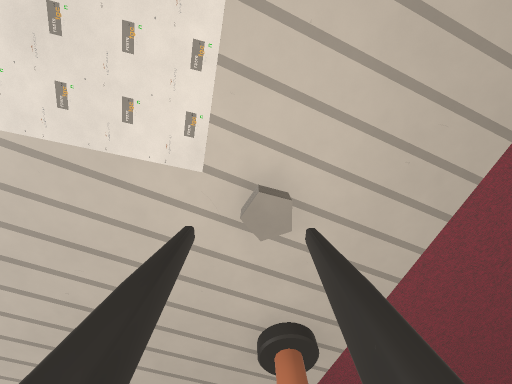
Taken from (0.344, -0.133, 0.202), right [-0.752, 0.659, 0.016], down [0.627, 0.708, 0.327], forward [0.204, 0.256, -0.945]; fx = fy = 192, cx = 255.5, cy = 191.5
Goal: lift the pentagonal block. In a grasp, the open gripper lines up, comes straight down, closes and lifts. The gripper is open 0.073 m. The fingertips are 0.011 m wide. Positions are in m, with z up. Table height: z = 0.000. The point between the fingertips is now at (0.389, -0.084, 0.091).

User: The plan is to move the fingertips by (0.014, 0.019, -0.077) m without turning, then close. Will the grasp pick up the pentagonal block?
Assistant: No.

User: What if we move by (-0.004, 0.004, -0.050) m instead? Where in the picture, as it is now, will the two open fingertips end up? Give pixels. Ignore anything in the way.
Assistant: (217, 204) and (297, 205)

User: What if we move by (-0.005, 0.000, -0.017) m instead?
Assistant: (206, 216) and (305, 218)

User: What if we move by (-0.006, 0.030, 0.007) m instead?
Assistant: (231, 262) and (342, 263)
